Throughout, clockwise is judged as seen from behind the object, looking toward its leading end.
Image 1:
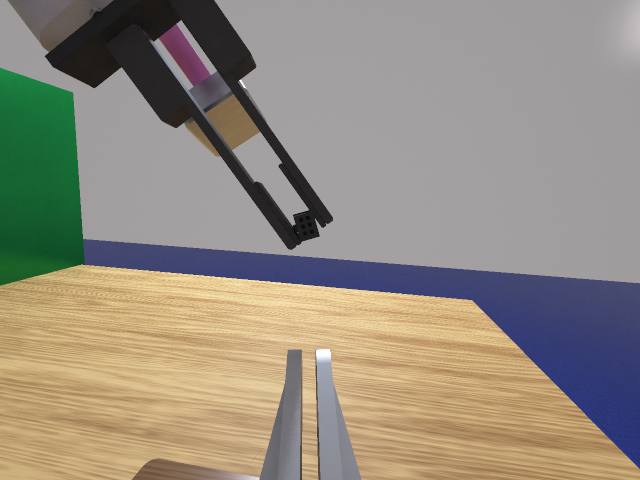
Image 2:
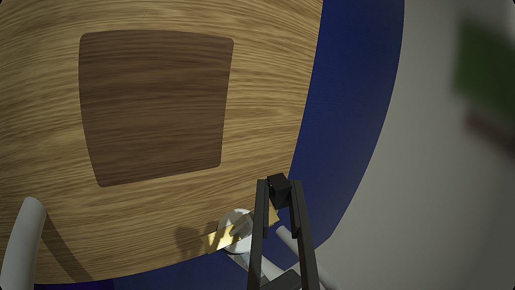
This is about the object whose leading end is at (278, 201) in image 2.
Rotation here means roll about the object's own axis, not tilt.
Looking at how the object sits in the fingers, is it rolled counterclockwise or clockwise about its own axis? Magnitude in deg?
19.7 degrees counterclockwise

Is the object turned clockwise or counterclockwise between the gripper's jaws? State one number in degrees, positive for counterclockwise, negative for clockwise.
19.7
